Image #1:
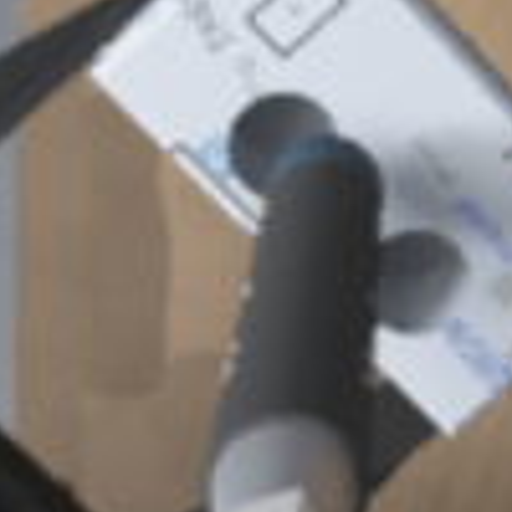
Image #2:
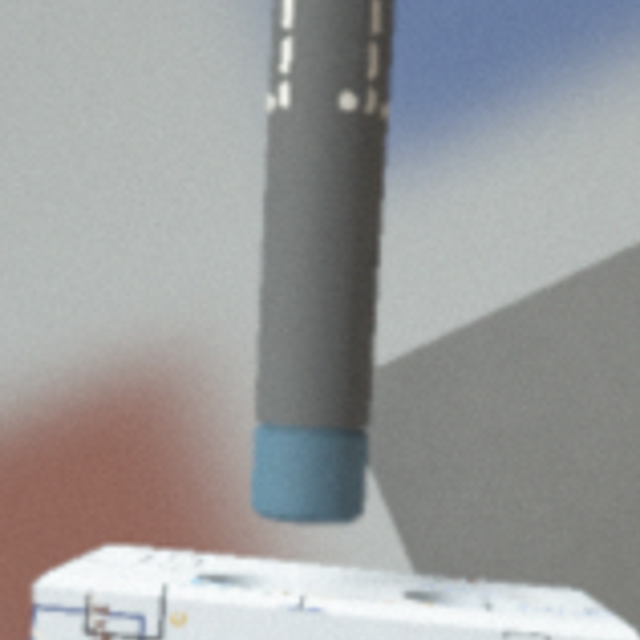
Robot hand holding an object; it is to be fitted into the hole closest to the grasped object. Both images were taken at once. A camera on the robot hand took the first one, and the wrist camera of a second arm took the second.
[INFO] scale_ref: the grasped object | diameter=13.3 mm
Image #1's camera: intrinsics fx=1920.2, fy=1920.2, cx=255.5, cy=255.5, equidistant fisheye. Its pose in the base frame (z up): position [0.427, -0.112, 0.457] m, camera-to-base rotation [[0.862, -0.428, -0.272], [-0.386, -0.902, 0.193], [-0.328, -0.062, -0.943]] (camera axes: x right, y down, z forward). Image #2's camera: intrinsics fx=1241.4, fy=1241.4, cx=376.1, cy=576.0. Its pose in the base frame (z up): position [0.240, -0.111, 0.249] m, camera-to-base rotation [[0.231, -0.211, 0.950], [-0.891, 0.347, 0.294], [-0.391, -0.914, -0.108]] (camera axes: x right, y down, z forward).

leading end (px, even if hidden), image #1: (327, 185)
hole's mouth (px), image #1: (283, 147)
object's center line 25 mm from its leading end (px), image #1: (317, 254)
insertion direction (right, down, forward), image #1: [0.00, -0.31, 0.95]
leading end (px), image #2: (307, 517)
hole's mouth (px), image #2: (254, 581)
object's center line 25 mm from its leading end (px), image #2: (318, 298)
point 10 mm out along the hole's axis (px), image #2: (262, 495)
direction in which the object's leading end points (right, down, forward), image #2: [-0.06, 0.98, 0.18]
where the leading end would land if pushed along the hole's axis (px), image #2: (301, 583)
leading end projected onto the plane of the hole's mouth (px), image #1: (324, 167)

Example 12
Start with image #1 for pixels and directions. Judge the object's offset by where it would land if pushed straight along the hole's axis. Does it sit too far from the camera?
Yes.

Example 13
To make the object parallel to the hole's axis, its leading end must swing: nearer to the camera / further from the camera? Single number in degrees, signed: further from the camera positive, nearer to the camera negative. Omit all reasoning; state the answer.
0.7

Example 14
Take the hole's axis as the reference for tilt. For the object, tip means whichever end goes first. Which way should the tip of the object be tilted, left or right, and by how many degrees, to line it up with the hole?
Left, 4.3 degrees

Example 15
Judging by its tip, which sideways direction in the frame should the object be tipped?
Left

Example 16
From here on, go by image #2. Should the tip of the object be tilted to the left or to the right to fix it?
The tip should be tilted to the left.

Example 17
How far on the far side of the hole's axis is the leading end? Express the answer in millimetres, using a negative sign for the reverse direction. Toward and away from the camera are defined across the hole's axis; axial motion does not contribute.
1.6

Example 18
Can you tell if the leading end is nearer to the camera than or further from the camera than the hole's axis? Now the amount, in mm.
1.6 mm further

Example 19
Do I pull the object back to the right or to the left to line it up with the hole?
left

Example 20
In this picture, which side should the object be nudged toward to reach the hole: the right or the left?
It should be nudged toward the left.
